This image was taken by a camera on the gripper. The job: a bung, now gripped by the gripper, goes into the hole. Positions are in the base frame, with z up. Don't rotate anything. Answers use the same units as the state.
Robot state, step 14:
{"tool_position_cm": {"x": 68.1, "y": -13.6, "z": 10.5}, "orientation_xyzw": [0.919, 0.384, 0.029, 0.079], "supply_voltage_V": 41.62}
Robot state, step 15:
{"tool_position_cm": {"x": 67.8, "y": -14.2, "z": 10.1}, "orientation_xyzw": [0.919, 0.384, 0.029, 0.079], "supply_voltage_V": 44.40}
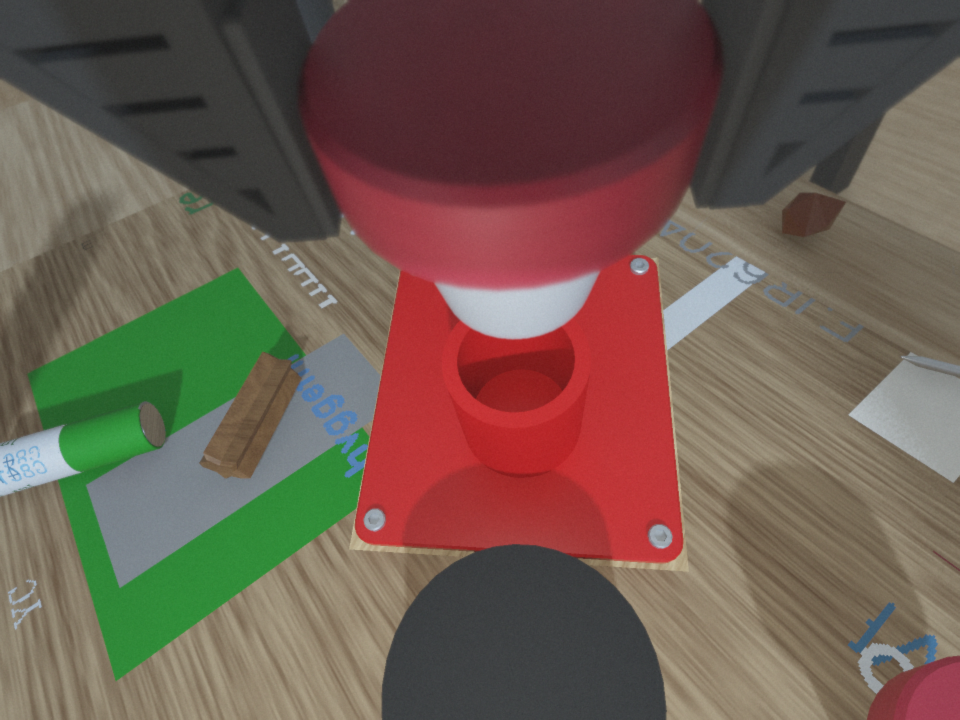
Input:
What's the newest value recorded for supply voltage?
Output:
44.40 V
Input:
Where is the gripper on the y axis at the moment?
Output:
-14.2 cm
